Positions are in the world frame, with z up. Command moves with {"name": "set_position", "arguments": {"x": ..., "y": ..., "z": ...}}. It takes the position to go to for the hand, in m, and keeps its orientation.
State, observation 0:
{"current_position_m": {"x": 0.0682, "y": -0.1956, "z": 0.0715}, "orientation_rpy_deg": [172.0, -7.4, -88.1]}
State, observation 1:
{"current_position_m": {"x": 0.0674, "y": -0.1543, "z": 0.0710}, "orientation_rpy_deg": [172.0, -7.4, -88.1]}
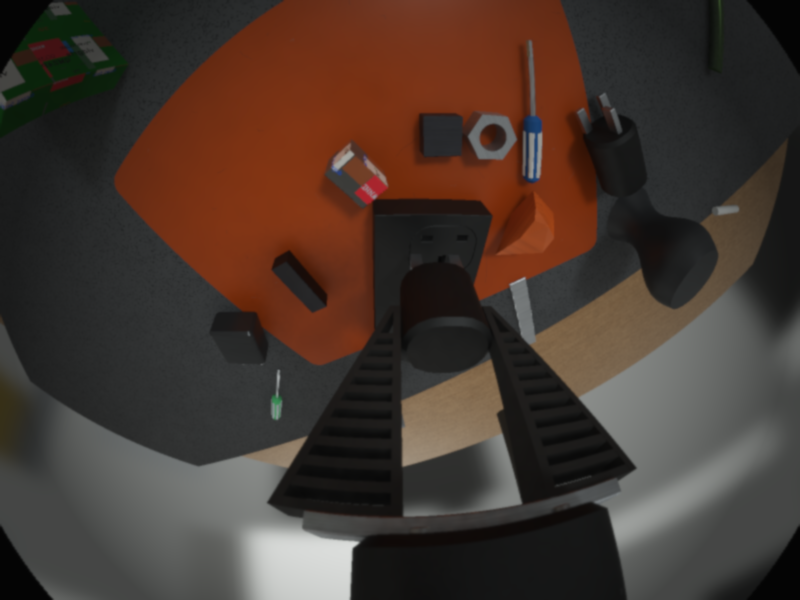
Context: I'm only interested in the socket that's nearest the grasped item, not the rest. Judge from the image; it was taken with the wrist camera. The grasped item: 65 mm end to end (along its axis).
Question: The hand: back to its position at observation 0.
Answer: {"name": "set_position", "arguments": {"x": 0.0682, "y": -0.1956, "z": 0.0715}}

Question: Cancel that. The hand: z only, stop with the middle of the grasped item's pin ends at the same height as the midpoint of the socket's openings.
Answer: {"name": "set_position", "arguments": {"x": 0.0674, "y": -0.1543, "z": 0.0604}}
